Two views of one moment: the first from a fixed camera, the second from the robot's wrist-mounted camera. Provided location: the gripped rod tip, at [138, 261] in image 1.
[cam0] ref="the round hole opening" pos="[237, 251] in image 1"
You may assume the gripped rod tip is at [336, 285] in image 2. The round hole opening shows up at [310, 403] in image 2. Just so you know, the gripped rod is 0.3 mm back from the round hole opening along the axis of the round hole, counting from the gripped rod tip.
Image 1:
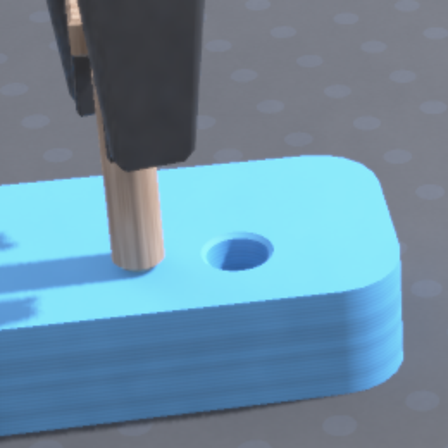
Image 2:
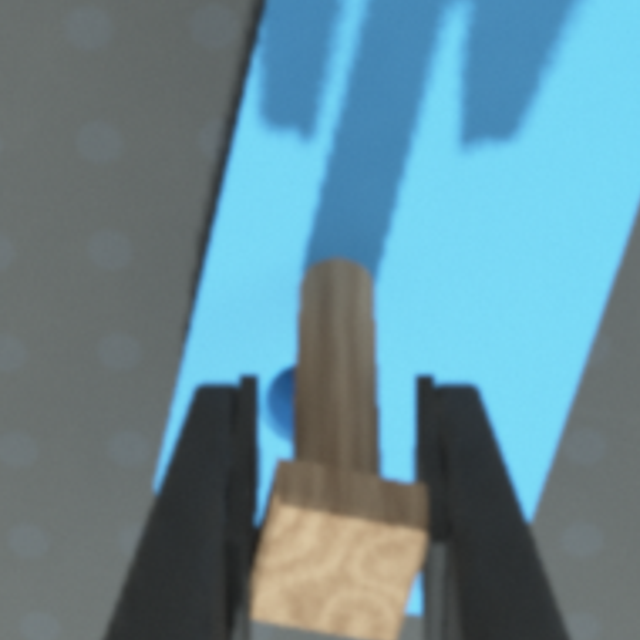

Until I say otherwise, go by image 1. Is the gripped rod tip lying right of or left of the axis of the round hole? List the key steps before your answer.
Tip at [138, 261], round hole at [237, 251]
Gap along the axis ≈ 0.3 mm
Pushed straight in, it lands at [139, 263]
Its miss has a component of 99.1 px left
Scale that way ≈ 8.02 px/mm
Offset = 99.1 / 8.02 = 12.4 mm
So: left
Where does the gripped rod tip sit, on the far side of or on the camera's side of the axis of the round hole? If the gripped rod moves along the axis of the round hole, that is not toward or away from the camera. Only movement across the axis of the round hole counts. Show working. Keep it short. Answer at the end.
Image 1: tip at [138, 261], round hole at [237, 251]
Image 2: tip at [336, 285], round hole at [310, 403]
Let g be the gap along the axis, d the offset away from image 1's camera, and s the offset to the right in image 1
s ≈ -12.4 mm
In image 1 it looks -0.4 mm out along the axis: 0.84 g + 0.54 d + 0.02 s = -0.4
In image 2 it looks 1.3 mm across the axis (right is positive): 0.98 d - 0.18 s = 1.3
Solving: g = 0.4 mm, d = -1.0 mm
So: camera's side
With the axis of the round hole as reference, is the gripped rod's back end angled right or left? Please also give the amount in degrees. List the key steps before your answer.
Tip at [138, 261]
10 mm back along its center line: [131, 191]
If it were straight, that would be at [130, 193]
The difference has a component of 1.5 px right
At about 8.3 px/mm, that's 1.5 / 8.3 = 0.2 mm
Its back end leans asin(0.2 / 10) = 1° that way, so its tip points left
So: 1 degree right
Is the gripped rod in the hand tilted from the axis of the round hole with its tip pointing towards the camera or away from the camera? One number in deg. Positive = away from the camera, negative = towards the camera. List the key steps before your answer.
If it were straight, the gripped rod would be seen about 57° from end-on
It's seen about 60° from end-on
Its back end leans 60 - 57 = 3° away from the camera, so its tip points towards the camera
So: -3
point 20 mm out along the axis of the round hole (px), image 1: [225, 112]
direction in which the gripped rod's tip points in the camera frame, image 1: [-0.03, 0.82, 0.57]
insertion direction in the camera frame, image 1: [-0.02, 0.79, 0.61]
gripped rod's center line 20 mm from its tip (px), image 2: [336, 431]
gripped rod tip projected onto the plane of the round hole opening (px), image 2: [336, 284]
